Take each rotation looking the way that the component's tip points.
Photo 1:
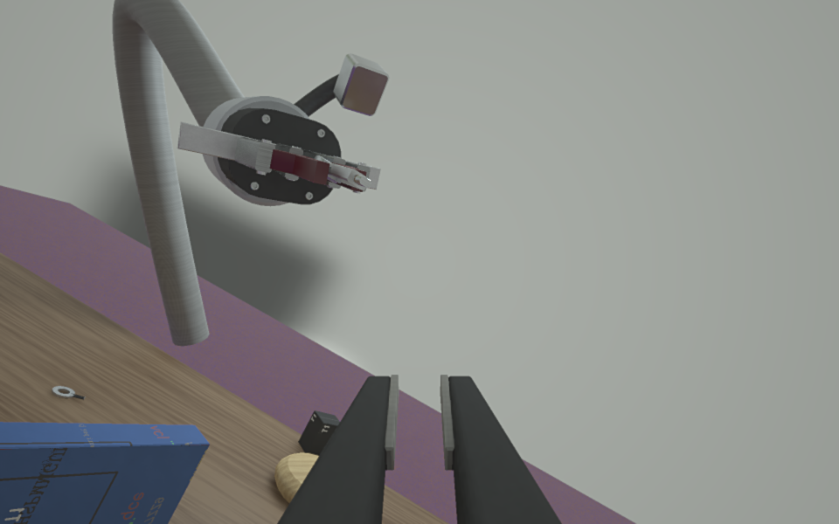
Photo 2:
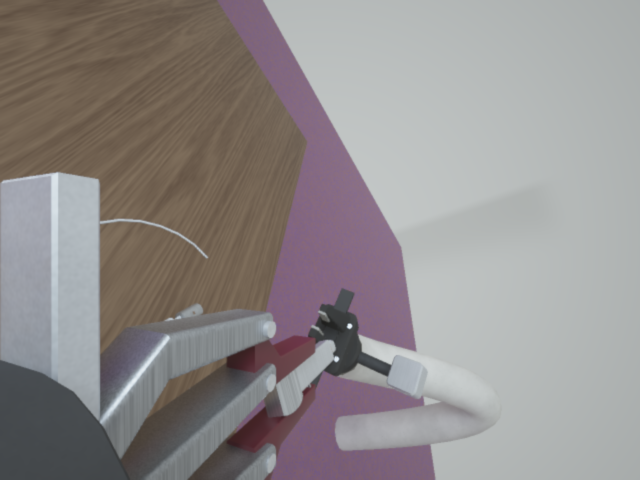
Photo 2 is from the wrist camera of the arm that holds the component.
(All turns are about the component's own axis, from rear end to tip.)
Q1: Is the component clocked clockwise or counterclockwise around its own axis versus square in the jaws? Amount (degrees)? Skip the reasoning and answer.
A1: counterclockwise, 18.2°
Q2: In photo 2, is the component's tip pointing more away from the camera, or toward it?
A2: away
